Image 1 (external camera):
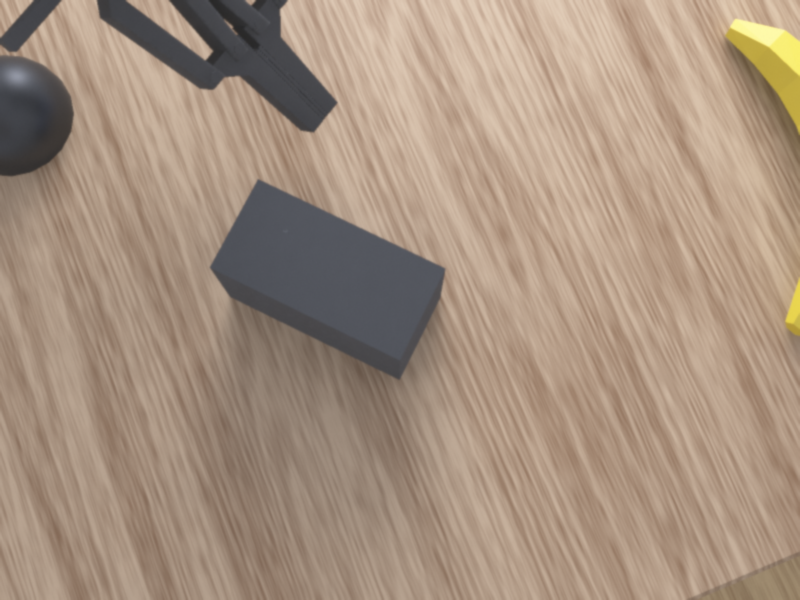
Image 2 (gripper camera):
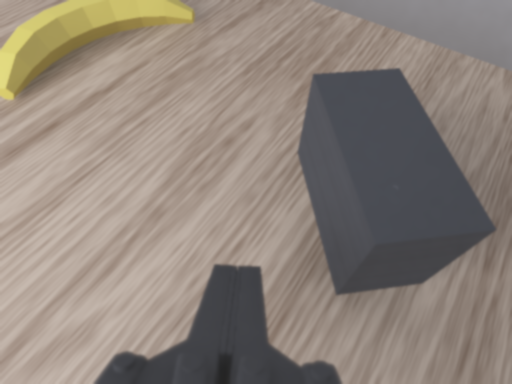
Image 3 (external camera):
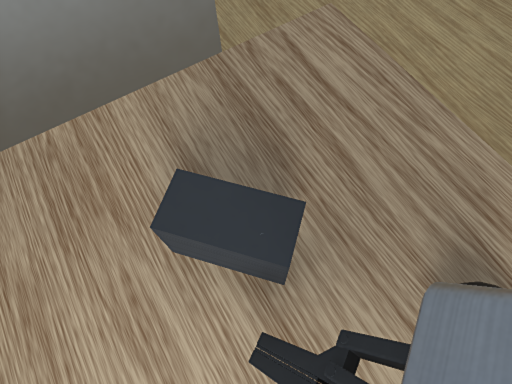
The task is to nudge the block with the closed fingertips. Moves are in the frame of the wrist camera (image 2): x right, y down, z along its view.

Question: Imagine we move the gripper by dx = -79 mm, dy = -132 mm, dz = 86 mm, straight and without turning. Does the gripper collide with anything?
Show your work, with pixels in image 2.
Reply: Path of the gripper's tip: (236, 281) to (117, 32)
Height above the table: 26 mm to 26 mm
Nothing is in the way.
Answer: No

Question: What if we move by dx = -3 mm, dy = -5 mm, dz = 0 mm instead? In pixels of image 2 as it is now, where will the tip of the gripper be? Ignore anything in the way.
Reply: (230, 266)

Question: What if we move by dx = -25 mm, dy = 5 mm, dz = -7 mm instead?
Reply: (162, 300)

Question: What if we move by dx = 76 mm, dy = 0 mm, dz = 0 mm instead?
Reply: (443, 281)

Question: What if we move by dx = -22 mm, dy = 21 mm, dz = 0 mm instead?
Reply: (176, 338)

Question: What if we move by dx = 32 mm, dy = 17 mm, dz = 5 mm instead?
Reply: (322, 323)
